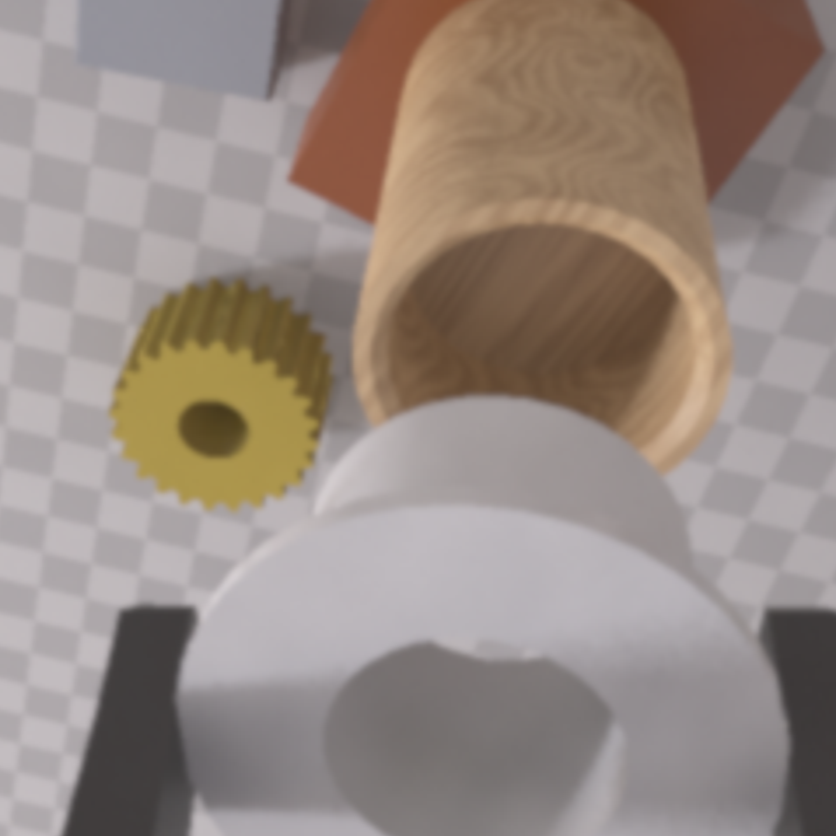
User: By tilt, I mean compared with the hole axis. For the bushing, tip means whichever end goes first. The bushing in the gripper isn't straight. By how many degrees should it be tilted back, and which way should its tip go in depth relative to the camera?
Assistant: 4.8°, tip toward the camera

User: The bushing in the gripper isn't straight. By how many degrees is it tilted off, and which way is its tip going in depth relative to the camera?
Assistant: 4.8°, tip away from the camera

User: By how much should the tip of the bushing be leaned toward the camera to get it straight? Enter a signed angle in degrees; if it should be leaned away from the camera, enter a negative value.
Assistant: 4.8°

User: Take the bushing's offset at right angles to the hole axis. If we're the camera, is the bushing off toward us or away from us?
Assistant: toward us

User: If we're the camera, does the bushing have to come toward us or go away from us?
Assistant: away from us

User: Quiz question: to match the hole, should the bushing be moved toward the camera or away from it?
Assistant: Away from it

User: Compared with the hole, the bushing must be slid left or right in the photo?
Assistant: Right

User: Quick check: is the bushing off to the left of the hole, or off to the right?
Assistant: It's off to the left.

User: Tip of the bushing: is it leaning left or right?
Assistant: Right.
